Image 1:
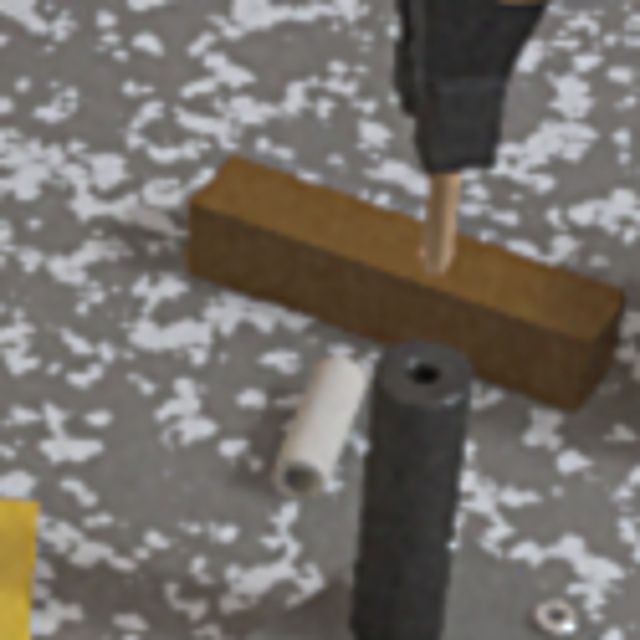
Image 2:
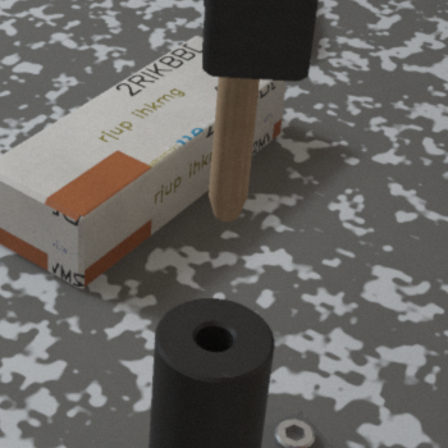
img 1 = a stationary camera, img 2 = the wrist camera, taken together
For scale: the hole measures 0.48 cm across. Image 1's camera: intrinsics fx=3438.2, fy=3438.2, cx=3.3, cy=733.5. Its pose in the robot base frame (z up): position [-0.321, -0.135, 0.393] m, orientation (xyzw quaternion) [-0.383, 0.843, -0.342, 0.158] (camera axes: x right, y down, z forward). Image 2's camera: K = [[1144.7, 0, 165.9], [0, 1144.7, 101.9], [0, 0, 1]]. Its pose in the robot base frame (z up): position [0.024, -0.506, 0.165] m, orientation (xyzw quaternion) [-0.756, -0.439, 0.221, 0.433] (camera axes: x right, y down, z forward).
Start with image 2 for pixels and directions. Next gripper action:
It's lined up and straight, so push it straight in.
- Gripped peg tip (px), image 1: (434, 268)
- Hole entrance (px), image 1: (423, 371)
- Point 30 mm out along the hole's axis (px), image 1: (441, 209)
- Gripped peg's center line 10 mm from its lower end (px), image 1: (440, 212)
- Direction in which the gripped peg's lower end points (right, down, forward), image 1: [0.00, 0.70, 0.71]
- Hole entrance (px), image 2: (214, 336)
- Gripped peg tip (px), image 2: (226, 213)
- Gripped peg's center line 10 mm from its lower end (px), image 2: (232, 143)
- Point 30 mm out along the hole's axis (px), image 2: (233, 138)
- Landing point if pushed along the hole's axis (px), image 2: (214, 336)
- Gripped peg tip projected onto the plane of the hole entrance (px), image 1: (423, 372)
